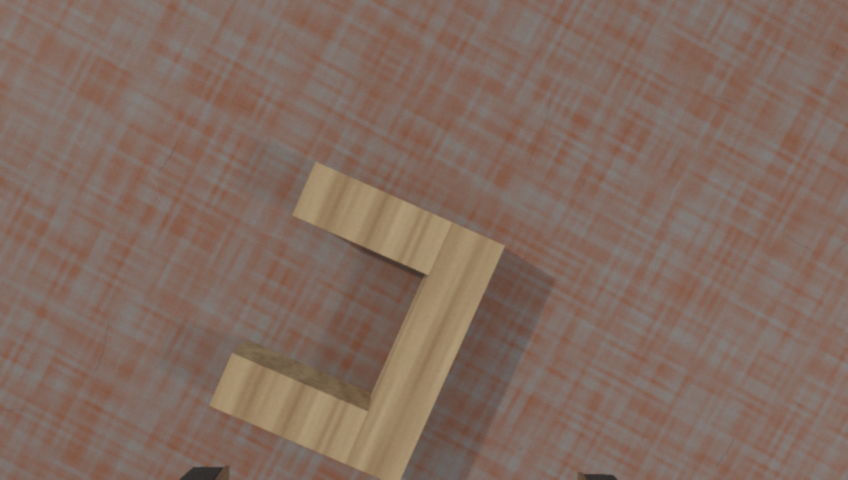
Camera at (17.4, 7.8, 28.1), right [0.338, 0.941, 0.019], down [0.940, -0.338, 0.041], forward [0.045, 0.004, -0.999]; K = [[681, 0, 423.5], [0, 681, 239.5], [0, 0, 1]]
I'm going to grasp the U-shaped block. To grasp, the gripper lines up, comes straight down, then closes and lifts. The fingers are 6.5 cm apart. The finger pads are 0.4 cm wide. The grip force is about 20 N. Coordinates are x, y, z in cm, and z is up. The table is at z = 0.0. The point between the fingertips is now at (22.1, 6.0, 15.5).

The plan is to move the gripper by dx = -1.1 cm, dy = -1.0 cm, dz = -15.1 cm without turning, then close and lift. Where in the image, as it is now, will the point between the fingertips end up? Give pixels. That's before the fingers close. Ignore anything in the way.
(376, 318)

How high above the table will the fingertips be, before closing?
0.5 cm

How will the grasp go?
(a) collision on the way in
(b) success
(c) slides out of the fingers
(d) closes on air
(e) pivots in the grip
a

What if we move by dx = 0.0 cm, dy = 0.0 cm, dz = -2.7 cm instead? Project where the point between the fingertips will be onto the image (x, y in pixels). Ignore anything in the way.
(405, 431)

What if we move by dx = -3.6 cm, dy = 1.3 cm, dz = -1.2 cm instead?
(405, 270)
